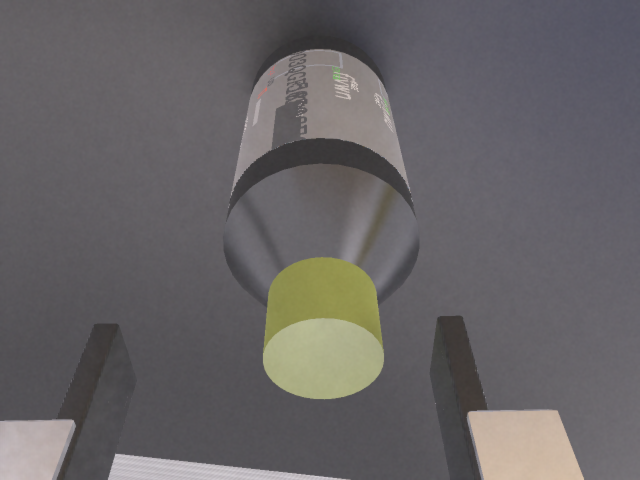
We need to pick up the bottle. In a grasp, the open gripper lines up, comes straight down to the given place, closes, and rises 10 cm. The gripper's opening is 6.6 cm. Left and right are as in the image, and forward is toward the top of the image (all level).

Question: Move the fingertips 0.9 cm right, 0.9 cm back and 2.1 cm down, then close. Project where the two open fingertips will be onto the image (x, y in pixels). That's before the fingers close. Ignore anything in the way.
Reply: [192, 313] and [452, 307]

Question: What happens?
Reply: It's held firmly, and lifts cleanly.
